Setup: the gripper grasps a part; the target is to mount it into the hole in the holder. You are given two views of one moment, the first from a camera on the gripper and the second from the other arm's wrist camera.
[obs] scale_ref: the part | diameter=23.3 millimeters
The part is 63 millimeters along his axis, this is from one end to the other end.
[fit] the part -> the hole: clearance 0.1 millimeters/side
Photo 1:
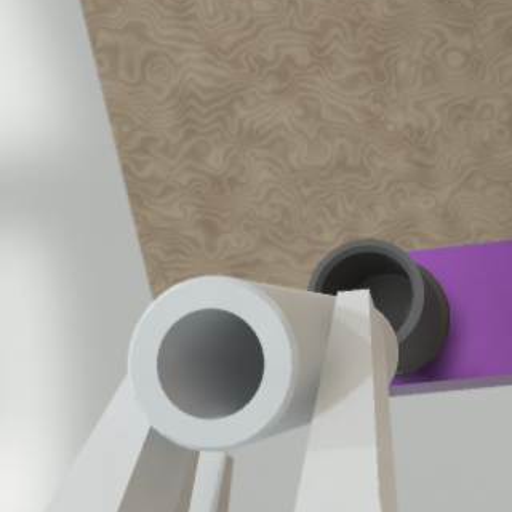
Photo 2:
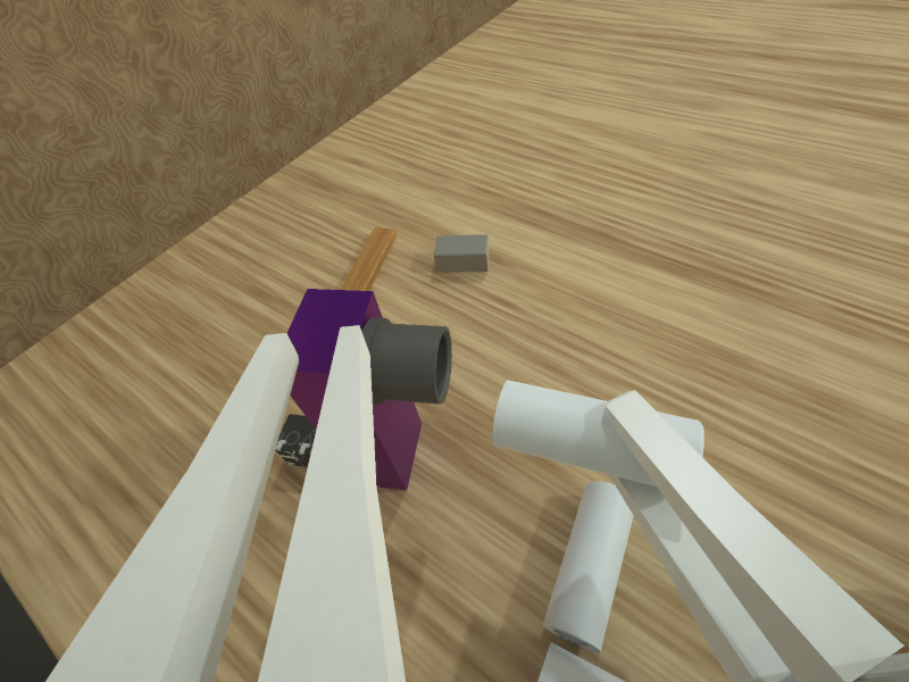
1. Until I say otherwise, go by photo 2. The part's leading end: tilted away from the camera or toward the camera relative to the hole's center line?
Away

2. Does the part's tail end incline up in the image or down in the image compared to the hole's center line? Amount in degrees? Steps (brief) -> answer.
Leading end at (501, 412)
30 mm back along its center line: (588, 432)
If it were straight, that would be at (589, 420)
The difference has a component of 12.4 px down in the image
At about 3.0 px/mm, that's 12.4 / 3.0 = 4.1 mm
Its tail end leans asin(4.1 / 30) = 8° that way, so its leading end points up in the image
Final answer: Down, 8 deg

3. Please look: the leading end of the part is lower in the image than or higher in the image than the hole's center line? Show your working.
Leading end at (501, 412), hole at (444, 365)
Gap along the axis ≈ 23.8 mm
Pushed straight in, it lands at (435, 407)
Its miss has a component of 42.5 px down in the image
Scale that way ≈ 2.72 px/mm
Offset = 42.5 / 2.72 = 15.6 mm
Final answer: Lower

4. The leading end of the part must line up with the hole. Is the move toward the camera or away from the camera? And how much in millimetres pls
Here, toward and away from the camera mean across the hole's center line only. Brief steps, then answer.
Photo 2: leading end at (501, 412), hole at (444, 365)
Photo 1: leading end at (344, 353), hole at (364, 296)
Let g be the gap along the axis, d the offset away from photo 2's camera, and s the offset downward in photo 2
s ≈ 15.7 mm
In photo 2 it looks 21.3 mm out along the axis: 0.98 g + 0.21 d - 0.01 s = 21.3
In photo 1 it looks 12.0 mm across the axis (down is positive): -0.97 d + 0.24 s = 12.0
Solving: g = 23.7 mm, d = -8.5 mm
Final answer: Away, 8.5 mm
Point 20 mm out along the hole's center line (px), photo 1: (341, 277)
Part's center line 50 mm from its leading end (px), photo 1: (249, 360)
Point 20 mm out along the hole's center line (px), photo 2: (496, 368)
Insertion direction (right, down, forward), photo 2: [-0.98, -0.06, 0.18]
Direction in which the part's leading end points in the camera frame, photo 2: [-0.94, -0.18, 0.28]
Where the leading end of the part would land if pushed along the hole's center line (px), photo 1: (372, 367)

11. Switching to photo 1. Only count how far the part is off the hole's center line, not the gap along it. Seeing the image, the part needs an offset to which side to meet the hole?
The left

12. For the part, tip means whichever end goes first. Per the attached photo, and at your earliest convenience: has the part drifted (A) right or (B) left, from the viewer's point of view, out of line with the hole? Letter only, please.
A
